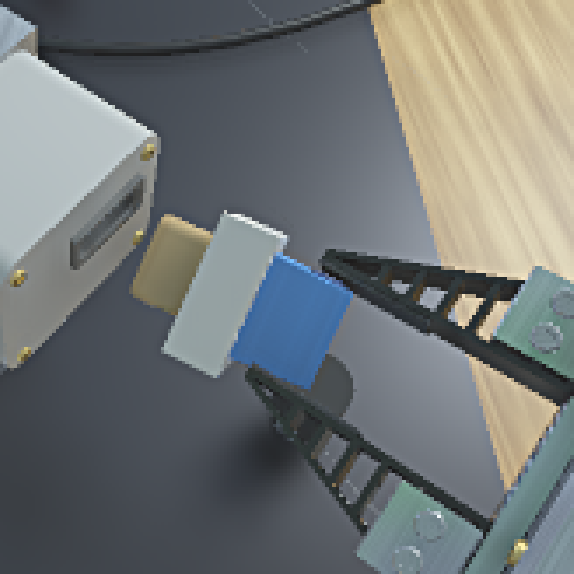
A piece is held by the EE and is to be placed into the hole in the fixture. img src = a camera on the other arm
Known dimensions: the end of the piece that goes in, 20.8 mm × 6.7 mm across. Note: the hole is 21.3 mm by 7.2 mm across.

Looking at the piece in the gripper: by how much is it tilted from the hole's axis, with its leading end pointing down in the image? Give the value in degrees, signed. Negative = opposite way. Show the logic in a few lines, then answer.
Leading end at (148,253)
30 mm back along its center line: (268,309)
If it were straight, that would be at (255,328)
The difference has a component of 22.9 px up in the image
At about 4.5 px/mm, that's 22.9 / 4.5 = 5.1 mm
Its back end leans asin(5.1 / 30) = 10° that way, so its leading end points down in the image
Answer: 10
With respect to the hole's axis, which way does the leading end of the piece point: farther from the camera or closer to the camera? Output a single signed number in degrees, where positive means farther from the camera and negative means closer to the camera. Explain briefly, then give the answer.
If it were straight, the piece would be seen about 74° from end-on
It's seen about 79° from end-on
Its back end leans 79 - 74 = 5° farther from the camera, so its leading end points closer to the camera
Answer: -5
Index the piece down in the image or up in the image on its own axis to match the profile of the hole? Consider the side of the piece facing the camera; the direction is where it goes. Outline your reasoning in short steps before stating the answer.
Across its leading end, its midline runs from (131,291) to (165,215)
Matched to the hole, that would run from (129,285) to (166,223)
So it's rolled about 38° down in the image
Answer: up
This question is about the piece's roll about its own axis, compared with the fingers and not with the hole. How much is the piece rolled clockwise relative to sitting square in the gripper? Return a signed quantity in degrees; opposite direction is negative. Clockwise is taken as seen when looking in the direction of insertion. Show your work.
Across its leading end, its midline runs from (131,291) to (165,215)
Square in the fingers, that would run from (129,291) to (166,216)
So it's rolled about 14° counterclockwise
Answer: -14
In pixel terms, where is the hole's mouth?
(110,223)
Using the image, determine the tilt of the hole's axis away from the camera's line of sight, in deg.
71°
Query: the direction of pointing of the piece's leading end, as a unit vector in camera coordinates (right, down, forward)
[-0.87, -0.40, 0.28]
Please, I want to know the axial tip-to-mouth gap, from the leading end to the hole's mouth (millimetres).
11.4 mm
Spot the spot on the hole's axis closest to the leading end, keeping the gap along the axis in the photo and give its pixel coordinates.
(148,249)
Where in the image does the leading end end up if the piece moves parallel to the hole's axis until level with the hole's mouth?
(110,227)
